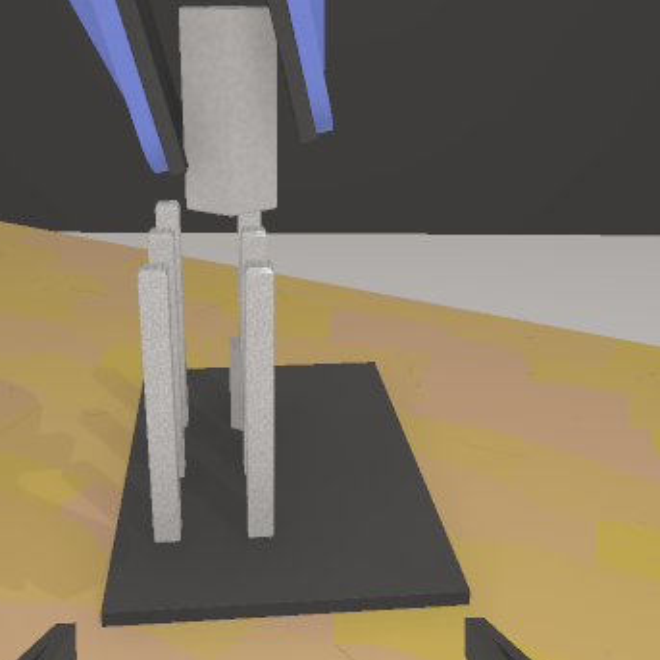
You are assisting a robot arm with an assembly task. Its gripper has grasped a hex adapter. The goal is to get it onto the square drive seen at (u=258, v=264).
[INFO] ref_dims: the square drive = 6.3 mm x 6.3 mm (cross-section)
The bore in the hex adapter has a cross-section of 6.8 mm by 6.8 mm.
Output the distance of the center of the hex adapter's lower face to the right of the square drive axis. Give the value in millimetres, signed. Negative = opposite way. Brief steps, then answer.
Lower end at [232, 202], square drive at [258, 264]
Gap along the axis ≈ 27.6 mm
Pushed straight on, it lands at [235, 370]
Its miss has a component of 24.0 px to the left
Scale that way ≈ 5.34 px/mm
Offset = 24.0 / 5.34 = 4.5 mm
=> -4.5
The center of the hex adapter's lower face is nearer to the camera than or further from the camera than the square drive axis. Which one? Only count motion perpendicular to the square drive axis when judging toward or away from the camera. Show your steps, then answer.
Lower end at [232, 202], square drive at [258, 264]
Gap along the axis ≈ 27.6 mm
Pushed straight on, it lands at [235, 370]
Its miss has a component of 103.8 px nearer to the camera
Scale that way ≈ 2.21 px/mm
Offset = 103.8 / 2.21 = 47.0 mm
=> nearer
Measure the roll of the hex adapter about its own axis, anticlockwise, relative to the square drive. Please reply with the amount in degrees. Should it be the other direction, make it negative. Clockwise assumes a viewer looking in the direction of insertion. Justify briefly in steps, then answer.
Across its lower end, its midline runs from [188, 202] to [275, 201]
Matched to the square drive, that would run from [188, 203] to [275, 201]
So it's rolled about 2° clockwise
=> -2
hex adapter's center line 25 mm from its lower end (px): [228, 22]
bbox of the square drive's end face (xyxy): [246, 259, 271, 268]
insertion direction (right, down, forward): [0.00, 0.94, 0.33]
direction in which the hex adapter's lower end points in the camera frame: [0.00, 0.94, 0.33]
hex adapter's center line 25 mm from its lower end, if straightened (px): [228, 22]
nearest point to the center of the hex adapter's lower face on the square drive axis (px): [257, 138]
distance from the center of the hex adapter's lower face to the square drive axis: 47.2 mm
